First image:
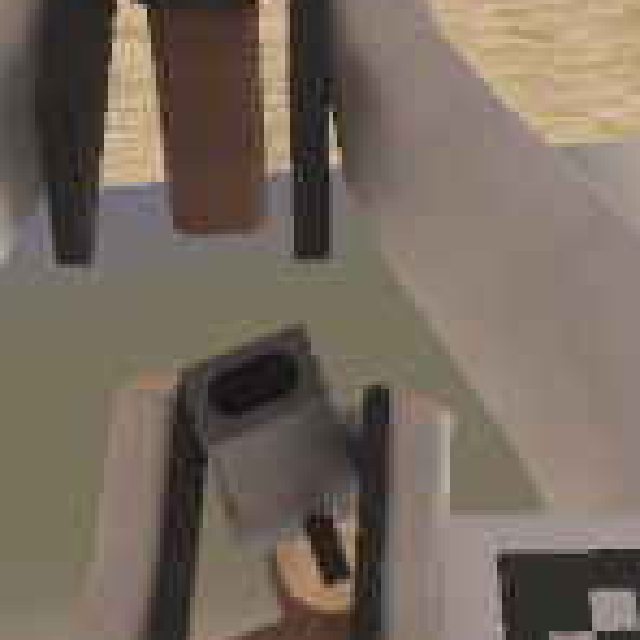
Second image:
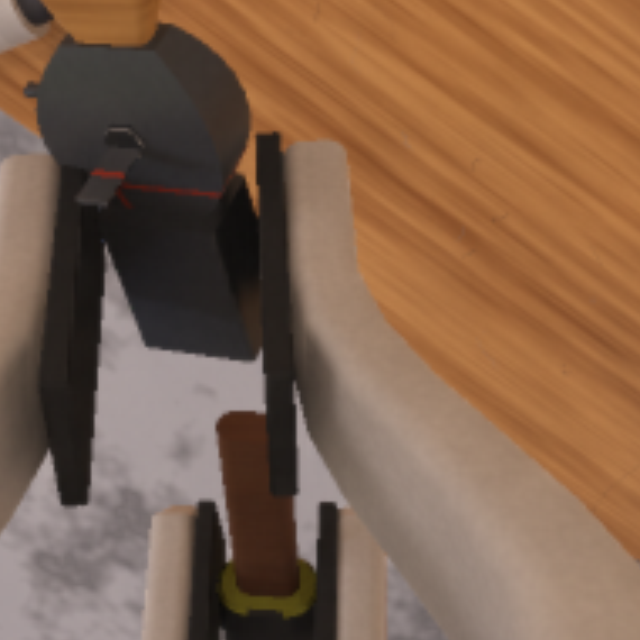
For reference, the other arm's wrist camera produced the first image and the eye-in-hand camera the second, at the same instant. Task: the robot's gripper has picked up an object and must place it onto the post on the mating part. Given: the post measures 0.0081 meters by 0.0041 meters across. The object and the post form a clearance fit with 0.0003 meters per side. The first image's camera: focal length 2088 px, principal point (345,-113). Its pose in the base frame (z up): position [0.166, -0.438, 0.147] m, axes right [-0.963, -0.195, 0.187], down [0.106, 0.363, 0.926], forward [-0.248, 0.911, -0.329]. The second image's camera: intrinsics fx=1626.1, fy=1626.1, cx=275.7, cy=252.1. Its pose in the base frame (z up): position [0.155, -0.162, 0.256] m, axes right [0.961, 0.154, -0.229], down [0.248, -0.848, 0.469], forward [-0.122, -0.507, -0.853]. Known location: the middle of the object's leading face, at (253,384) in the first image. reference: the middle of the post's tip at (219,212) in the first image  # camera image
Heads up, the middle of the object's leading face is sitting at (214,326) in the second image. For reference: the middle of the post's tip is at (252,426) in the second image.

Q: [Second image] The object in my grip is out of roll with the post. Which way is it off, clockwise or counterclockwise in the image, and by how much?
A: Clockwise, by 14°.

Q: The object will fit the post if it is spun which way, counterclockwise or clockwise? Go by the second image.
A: counterclockwise
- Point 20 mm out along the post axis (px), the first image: (228,329)

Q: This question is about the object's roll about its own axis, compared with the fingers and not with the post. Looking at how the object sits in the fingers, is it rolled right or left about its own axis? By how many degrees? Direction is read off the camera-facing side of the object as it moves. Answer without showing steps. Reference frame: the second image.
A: Left, 23 degrees

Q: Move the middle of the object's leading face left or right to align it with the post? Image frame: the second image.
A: Right

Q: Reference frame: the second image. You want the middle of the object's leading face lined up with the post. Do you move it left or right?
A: Right
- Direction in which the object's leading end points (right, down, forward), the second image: [0.21, 0.71, 0.67]

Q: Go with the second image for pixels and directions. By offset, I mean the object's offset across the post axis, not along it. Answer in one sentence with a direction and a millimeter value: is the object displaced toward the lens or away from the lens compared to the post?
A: It is displaced 3.7 mm toward the lens.

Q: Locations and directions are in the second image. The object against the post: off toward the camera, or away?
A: toward the camera
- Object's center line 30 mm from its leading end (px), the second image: (133,87)
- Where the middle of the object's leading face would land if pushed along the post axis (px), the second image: (230,457)
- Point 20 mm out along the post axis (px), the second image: (240,312)
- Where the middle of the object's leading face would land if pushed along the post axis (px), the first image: (245,255)

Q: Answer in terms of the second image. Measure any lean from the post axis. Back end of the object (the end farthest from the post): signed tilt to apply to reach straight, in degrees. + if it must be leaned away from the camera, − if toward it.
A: -6°

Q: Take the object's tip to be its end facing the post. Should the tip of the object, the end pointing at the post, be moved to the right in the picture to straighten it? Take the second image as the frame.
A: No
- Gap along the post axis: 22.7 mm
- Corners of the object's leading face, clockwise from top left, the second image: (175,290), (285,304), (255,365), (143,349)

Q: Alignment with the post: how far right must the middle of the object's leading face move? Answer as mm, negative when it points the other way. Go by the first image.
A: -1.8

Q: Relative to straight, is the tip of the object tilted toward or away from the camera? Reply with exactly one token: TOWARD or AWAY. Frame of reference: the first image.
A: TOWARD

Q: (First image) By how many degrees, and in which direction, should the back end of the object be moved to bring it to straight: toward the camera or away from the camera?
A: 4°, toward the camera
